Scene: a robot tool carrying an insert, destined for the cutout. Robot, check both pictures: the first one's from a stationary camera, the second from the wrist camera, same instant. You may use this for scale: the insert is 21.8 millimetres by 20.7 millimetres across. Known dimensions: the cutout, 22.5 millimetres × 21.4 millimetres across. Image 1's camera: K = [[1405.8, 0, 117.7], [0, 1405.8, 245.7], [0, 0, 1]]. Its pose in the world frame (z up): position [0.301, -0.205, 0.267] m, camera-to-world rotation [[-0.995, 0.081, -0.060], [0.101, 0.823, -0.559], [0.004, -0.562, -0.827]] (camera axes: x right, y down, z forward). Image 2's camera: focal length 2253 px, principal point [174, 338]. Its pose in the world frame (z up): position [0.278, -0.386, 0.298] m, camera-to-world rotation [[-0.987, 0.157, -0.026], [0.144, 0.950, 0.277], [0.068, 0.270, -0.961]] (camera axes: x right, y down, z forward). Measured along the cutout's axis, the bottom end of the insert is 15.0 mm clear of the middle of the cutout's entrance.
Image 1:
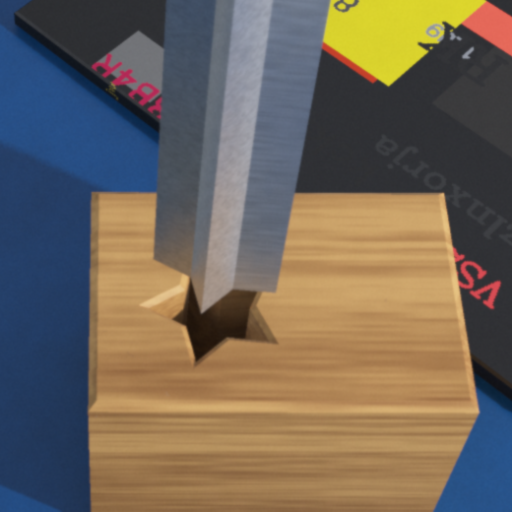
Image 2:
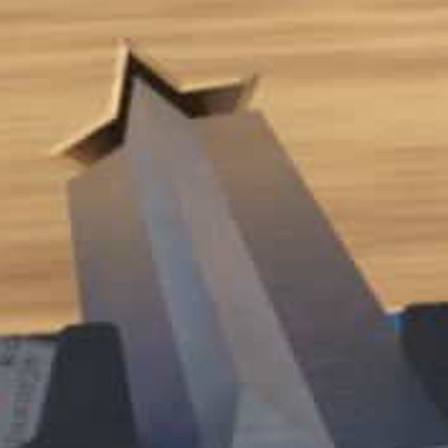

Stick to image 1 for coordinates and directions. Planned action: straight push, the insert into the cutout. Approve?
Yes. It's lined up and straight, so guide it straight in.
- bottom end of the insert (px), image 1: [219, 259]
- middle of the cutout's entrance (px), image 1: [214, 305]
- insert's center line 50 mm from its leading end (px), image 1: [243, 65]
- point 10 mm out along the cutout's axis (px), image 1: [217, 275]
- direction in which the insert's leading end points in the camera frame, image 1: [-0.01, 0.56, 0.83]
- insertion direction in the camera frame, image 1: [0.00, 0.56, 0.83]
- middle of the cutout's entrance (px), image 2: [165, 149]
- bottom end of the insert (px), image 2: [174, 176]
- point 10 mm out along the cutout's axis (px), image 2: [171, 166]
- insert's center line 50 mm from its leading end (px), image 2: [216, 296]
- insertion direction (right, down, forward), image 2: [-0.07, -0.27, 0.96]
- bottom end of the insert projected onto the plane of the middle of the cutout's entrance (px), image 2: [164, 149]
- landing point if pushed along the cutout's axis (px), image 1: [214, 305]
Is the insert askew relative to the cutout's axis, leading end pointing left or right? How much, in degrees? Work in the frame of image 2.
0 deg
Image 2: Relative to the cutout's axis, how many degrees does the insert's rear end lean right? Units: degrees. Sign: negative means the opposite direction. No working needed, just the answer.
0
